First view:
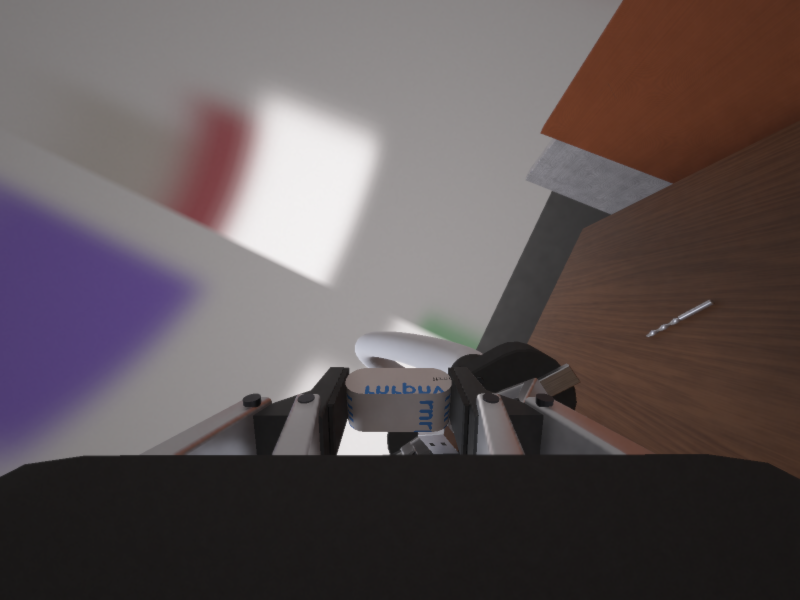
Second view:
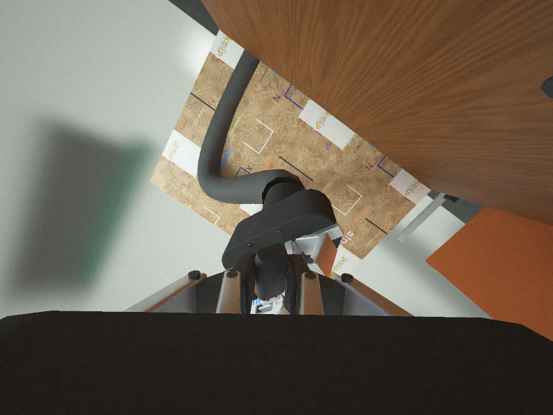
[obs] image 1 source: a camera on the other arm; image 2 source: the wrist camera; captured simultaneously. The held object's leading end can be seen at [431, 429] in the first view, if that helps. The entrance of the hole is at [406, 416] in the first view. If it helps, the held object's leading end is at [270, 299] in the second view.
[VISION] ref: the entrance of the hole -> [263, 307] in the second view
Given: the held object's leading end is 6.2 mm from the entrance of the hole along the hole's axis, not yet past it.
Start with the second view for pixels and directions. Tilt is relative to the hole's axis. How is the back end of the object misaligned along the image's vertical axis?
Tilted up
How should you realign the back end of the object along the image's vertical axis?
Tilt it down
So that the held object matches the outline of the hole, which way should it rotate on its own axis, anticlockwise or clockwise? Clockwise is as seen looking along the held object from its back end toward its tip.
clockwise
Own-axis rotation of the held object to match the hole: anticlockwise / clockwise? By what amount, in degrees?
25° clockwise
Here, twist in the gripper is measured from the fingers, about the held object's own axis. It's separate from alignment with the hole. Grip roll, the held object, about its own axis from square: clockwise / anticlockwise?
anticlockwise
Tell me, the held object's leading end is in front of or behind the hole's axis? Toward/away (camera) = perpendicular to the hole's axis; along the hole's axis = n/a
in front
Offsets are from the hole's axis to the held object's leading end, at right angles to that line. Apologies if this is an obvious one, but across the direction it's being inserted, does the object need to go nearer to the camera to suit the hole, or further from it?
further
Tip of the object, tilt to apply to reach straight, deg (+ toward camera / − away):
29°
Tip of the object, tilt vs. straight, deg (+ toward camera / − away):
-29°
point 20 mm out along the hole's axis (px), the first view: [405, 456]
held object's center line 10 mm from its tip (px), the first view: [444, 445]
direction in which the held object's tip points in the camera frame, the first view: [-0.57, -0.77, -0.31]
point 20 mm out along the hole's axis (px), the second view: [245, 294]
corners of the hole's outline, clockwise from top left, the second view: [256, 306], [271, 301], [271, 308], [256, 313]
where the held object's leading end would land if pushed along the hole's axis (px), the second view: [275, 303]
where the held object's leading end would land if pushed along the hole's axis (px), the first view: [431, 416]
